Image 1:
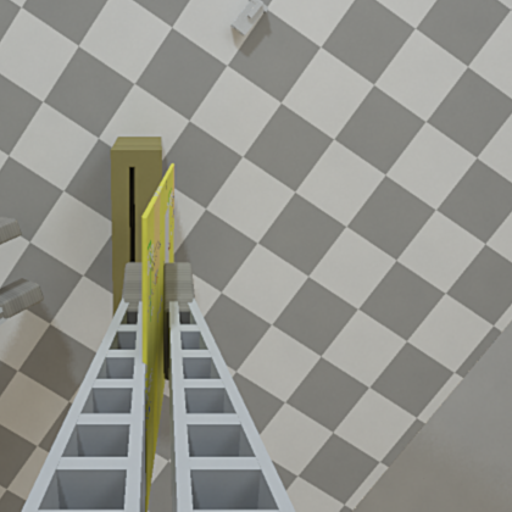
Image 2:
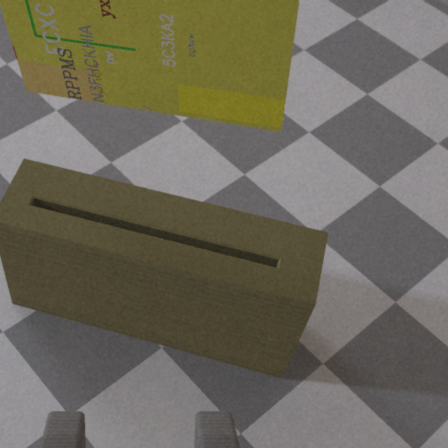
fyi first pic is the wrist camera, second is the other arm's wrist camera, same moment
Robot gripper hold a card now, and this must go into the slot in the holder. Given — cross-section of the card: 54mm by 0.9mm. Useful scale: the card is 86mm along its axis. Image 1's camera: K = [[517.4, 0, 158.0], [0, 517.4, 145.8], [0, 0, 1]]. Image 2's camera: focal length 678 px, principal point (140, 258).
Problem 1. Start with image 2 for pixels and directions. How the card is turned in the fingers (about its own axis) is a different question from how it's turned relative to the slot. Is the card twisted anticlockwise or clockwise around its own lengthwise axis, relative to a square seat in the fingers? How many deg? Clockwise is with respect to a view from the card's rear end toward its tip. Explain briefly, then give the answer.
Across its tip, its midline runs from (33, 91) to (274, 130)
Square in the fingers, that would run from (33, 91) to (274, 129)
So it's rolled about 0°
Answer: 0°
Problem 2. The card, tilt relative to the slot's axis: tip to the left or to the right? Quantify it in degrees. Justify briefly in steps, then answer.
Tip at (149, 110)
20 mm back along its center line: (141, 31)
If it were straight, that would be at (153, 27)
The difference has a component of 11.6 px to the left
At about 5.56 px/mm, that's 11.6 / 5.56 = 2.1 mm
Its rear end leans asin(2.1 / 20) = 6° that way, so its tip points to the right
Answer: 6° right
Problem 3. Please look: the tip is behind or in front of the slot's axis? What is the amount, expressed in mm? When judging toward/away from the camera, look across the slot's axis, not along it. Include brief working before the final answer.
Image 2: tip at (149, 110), slot at (151, 230)
Image 1: tip at (172, 242), slot at (132, 238)
Let g be the gap along the axis, d the offset away from image 2's camera, and s the offset to the right in image 2
s ≈ -1.9 mm
In image 2 it looks 24.6 mm out along the axis: 0.6 g + 0.8 d + 0.01 s = 24.6
In image 1 it looks 13.7 mm across the axis (right is positive): 0.92 d + 0.38 s = 13.7
Solving: g = 20.1 mm, d = 15.7 mm
Answer: 15.7 mm behind
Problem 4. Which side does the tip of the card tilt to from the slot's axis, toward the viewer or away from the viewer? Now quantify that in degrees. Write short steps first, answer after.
If it were straight, the card would be seen about 47° from end-on
It's seen about 44° from end-on
Its rear end leans 47 - 44 = 3° toward the viewer, so its tip points away from the viewer
Answer: 3° away
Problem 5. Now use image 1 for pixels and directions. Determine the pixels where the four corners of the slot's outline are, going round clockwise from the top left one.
(128, 167), (134, 167), (135, 306), (130, 306)
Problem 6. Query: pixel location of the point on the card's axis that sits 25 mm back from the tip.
(167, 265)
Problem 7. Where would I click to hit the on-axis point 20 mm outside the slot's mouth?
(129, 258)
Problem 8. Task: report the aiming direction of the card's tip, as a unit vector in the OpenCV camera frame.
[0.08, -0.07, 0.99]
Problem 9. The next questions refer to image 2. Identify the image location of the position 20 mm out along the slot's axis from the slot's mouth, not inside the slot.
(155, 168)
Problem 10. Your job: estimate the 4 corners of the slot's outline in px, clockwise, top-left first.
(35, 197), (278, 258), (276, 266), (31, 204)
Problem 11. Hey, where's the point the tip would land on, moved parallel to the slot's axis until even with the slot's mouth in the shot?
(146, 175)
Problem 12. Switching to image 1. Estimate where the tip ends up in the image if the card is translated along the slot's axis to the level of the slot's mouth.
(171, 224)
